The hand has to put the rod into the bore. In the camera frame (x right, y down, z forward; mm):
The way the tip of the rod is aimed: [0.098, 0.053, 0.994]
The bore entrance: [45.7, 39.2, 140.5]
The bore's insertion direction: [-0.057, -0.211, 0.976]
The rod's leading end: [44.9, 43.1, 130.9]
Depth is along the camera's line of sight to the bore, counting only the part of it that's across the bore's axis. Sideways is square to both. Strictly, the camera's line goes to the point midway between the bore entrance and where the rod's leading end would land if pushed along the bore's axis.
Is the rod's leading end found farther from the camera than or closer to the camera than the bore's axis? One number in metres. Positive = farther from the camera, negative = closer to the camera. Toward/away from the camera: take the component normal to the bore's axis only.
0.0006
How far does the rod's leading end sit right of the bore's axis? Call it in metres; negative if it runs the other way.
-0.0021
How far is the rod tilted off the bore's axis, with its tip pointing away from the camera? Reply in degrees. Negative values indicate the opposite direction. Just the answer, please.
18
